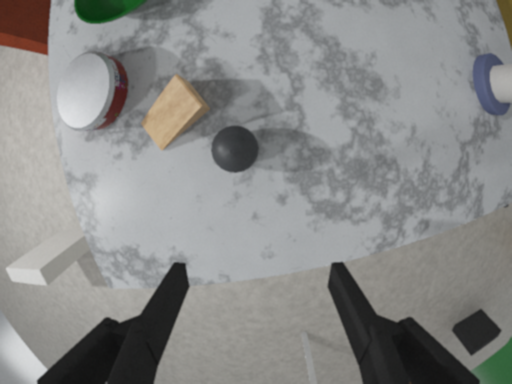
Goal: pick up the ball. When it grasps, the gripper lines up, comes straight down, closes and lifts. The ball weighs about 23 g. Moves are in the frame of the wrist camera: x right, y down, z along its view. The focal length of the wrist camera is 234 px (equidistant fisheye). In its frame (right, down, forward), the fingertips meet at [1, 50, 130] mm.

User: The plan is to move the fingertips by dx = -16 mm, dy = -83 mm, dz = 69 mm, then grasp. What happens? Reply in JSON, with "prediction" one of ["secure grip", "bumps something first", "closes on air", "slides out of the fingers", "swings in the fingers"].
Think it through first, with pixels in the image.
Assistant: Open fingertips: [191, 154] and [288, 153]
Their height above the table: 25 mm
Way in: clear.
The fingers overlap it by 17 mm from their tips.
Width at the pads: 40 mm
Once gripped, the pads press on it about 10° from head-on.
Weight: about 23 g
Center of mass: [234, 149], 3 mm horizontally from the middle of where it's gripped
The pads can hold that.
Answer: {"prediction": "secure grip"}

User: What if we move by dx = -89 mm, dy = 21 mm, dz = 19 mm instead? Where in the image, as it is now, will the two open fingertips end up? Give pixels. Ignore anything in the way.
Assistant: [96, 279] and [191, 293]

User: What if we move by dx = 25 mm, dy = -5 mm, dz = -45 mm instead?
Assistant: [215, 304] and [407, 289]
